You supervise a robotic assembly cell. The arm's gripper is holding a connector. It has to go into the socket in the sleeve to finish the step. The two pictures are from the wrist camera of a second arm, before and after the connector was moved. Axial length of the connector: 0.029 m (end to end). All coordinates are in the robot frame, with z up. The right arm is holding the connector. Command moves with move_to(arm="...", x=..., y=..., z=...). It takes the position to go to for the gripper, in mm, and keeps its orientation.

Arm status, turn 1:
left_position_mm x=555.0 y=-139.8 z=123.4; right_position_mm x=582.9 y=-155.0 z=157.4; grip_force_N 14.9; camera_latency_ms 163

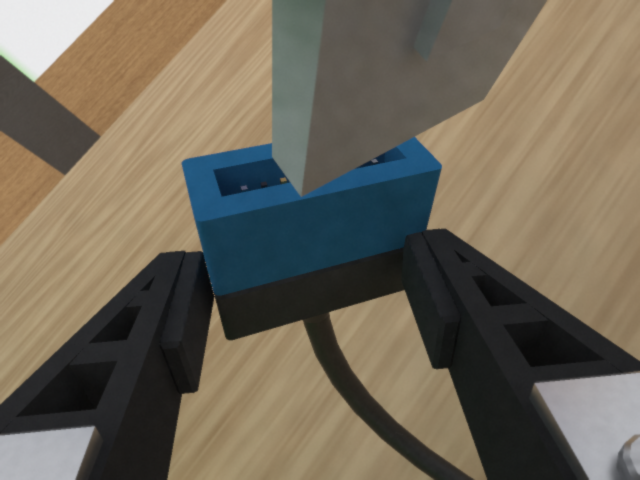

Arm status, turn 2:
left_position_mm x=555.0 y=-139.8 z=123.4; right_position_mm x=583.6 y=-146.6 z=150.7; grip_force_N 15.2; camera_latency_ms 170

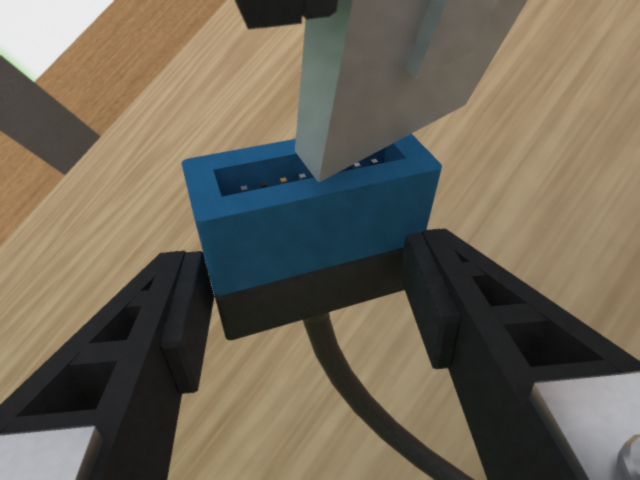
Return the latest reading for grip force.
15.2 N
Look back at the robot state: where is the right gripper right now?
x=583.6 y=-146.6 z=150.7
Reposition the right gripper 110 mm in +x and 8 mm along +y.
move_to(arm="right", x=693.6, y=-138.6, z=150.7)
